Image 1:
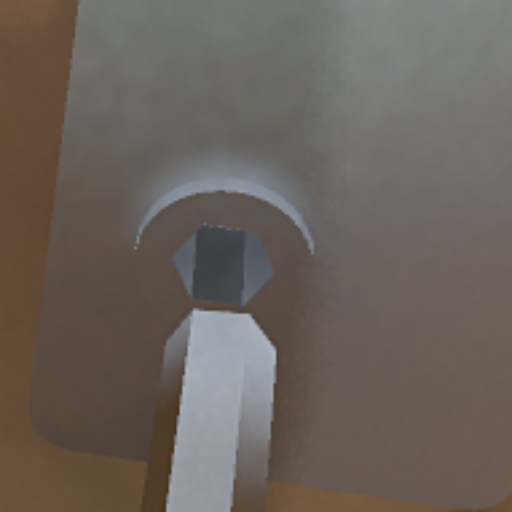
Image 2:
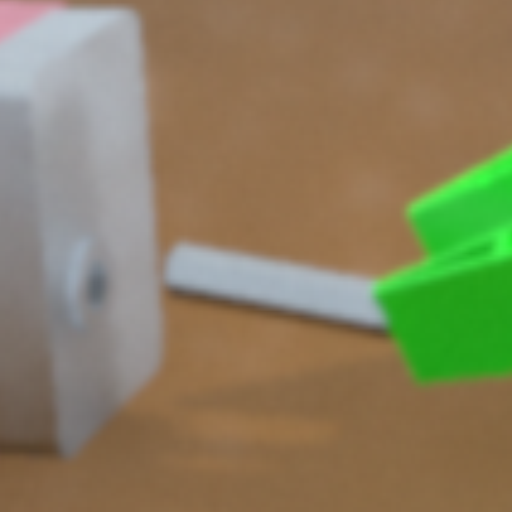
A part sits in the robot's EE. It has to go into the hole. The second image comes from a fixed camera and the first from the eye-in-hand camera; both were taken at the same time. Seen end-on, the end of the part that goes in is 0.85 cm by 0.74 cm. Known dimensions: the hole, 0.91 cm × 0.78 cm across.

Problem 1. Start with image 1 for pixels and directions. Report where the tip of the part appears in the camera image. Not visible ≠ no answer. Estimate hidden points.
[221, 341]
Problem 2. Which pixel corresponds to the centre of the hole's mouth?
[223, 265]
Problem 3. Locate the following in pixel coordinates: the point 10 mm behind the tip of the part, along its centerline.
[209, 451]
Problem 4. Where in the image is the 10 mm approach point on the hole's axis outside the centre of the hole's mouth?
[218, 346]
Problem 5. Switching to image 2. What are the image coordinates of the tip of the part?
[172, 269]
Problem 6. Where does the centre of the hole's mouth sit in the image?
[96, 285]
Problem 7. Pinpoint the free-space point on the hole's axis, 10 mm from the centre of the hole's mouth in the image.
[155, 288]
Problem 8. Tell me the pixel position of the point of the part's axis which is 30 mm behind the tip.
[351, 304]
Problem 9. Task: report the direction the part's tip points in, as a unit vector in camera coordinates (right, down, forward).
[-0.95, -0.16, 0.27]
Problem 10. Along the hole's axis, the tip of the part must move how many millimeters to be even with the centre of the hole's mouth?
13.1 mm
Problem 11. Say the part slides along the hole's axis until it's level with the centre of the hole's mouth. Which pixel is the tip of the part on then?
[94, 265]
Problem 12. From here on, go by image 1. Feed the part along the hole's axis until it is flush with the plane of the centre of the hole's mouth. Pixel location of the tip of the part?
[227, 233]
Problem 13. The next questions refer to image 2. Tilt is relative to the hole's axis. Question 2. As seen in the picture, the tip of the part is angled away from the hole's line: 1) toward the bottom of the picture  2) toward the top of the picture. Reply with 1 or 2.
2
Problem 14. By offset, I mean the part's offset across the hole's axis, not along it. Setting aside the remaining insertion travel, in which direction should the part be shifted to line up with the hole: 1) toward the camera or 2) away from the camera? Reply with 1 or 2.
2
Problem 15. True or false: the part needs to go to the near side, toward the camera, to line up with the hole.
False
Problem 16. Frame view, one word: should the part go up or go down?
down
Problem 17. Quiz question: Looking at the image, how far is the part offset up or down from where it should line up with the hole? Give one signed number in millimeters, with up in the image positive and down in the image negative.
+3.1 mm
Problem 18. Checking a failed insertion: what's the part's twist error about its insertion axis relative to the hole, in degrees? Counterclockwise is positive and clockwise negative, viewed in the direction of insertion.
8°
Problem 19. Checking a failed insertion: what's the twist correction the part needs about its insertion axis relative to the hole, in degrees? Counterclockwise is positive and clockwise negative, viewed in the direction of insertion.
-8°
